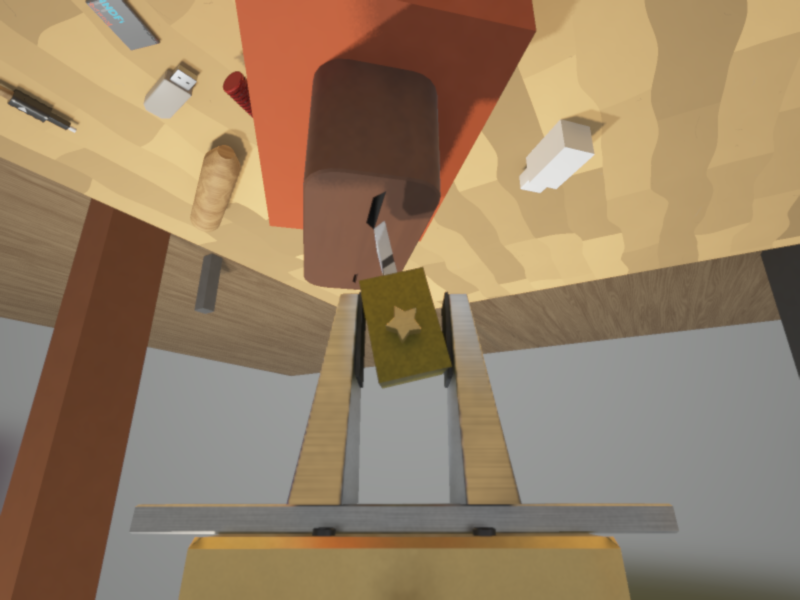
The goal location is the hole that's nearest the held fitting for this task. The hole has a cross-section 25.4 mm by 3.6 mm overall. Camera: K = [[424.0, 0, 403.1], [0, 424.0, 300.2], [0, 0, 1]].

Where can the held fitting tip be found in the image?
(380,238)
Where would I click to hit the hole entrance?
(374,211)
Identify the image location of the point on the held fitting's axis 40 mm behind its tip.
(409,360)
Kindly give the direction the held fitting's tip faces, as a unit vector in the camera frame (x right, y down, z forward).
[-0.23, -0.94, 0.24]
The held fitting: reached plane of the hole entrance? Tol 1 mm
no
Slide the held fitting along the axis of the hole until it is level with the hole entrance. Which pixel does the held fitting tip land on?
(381,205)
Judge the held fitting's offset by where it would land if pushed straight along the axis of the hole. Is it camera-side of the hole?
Yes.
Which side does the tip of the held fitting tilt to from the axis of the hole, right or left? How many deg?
left, 13 degrees
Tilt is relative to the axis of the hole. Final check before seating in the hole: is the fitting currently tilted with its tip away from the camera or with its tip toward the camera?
It is tilted with its tip 4° toward the camera.
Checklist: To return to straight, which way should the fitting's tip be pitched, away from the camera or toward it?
The tip should be pitched 4° away from the camera.
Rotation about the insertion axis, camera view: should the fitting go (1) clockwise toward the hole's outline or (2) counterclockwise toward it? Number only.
1
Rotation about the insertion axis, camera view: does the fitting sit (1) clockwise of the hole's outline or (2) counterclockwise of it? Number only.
2
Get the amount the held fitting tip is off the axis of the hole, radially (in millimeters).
4.5 mm
